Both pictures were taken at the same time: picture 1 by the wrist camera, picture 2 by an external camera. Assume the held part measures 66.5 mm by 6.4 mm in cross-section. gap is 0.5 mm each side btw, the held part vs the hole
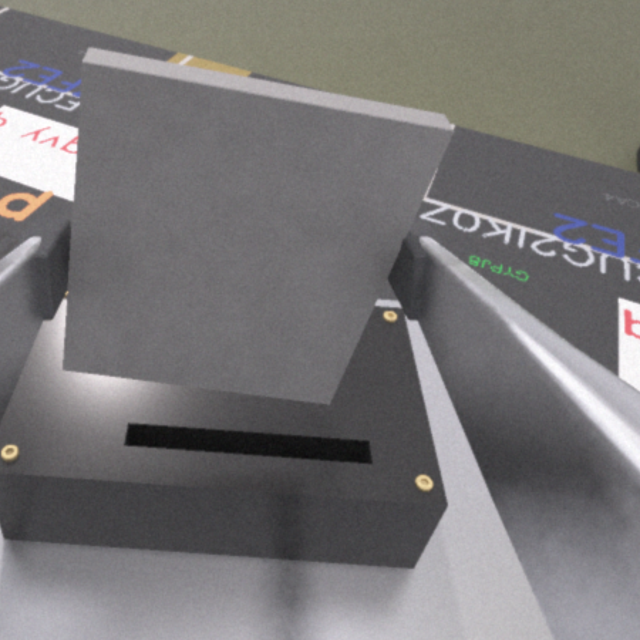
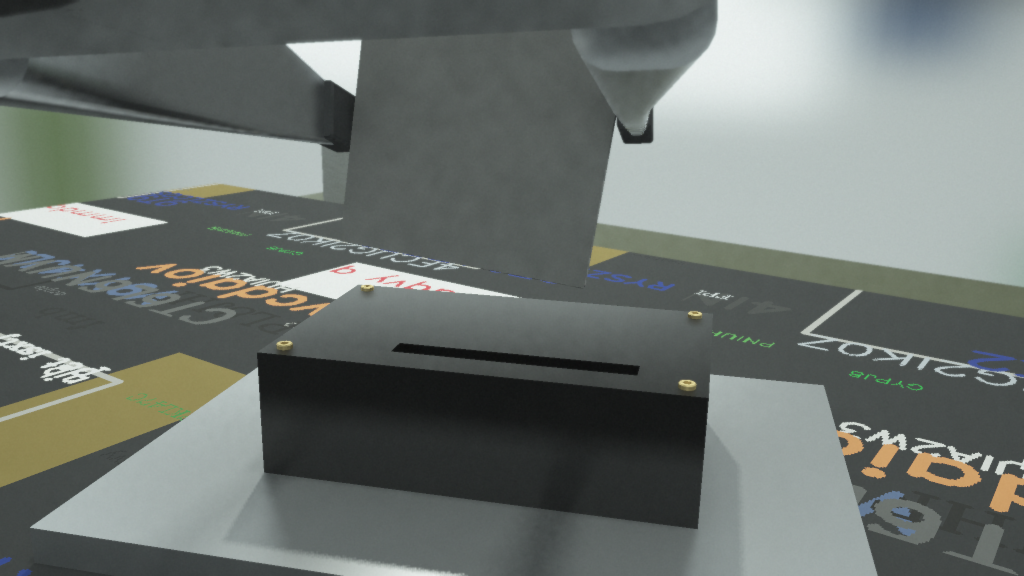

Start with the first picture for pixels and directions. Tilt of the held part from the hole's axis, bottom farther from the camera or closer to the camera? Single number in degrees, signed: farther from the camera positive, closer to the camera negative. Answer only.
-2
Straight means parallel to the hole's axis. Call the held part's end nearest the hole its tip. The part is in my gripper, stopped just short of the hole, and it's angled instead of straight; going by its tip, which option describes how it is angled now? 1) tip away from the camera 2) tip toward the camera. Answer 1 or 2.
2
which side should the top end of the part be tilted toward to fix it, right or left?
left
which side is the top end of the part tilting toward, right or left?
right
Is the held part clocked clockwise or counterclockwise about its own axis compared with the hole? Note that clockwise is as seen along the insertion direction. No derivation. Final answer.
Counterclockwise
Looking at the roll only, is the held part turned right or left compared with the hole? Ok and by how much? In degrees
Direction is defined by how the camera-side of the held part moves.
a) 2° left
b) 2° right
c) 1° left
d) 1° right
b
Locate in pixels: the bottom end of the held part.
(199, 378)
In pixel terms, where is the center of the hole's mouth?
(248, 443)
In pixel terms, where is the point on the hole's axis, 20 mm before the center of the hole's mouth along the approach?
(255, 397)
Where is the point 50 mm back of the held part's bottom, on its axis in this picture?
(241, 217)
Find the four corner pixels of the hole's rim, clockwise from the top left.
(128, 422), (369, 440), (372, 464), (123, 445)
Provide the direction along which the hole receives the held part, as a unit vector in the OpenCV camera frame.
[-0.07, 0.76, 0.64]
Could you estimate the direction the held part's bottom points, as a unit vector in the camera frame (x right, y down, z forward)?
[-0.20, 0.77, 0.61]
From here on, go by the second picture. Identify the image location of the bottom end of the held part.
(462, 262)
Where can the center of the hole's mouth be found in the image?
(513, 358)
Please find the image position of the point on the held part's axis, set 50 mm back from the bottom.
(489, 71)
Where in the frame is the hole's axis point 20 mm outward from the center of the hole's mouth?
(515, 287)
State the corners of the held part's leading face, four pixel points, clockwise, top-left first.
(340, 241), (348, 237), (586, 283), (583, 289)
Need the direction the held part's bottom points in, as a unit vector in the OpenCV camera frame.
[-0.15, 0.95, 0.26]
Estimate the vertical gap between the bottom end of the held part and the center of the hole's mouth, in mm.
26 mm
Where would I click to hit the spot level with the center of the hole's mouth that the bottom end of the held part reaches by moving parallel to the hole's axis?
(461, 353)
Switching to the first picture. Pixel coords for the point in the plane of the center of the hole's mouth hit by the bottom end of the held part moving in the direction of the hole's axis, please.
(195, 438)
